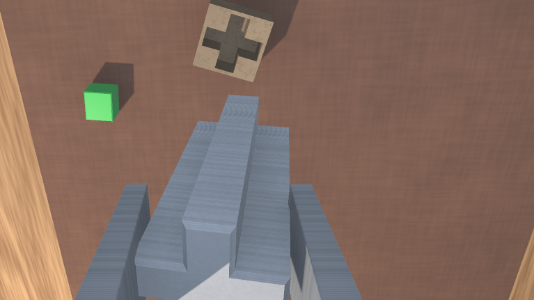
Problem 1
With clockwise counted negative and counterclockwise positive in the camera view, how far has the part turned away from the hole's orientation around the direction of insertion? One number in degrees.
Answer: +16°
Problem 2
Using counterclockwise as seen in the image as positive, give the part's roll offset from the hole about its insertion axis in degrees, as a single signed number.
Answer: 16
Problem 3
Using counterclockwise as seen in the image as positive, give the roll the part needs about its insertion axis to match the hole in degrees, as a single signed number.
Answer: -16
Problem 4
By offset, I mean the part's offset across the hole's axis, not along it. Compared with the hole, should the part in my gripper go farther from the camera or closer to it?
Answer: It should go closer to the camera.
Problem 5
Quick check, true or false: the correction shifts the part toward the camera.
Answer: True
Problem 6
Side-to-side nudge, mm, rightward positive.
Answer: -3.8 mm
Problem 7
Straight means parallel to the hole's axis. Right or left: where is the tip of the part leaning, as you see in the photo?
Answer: right
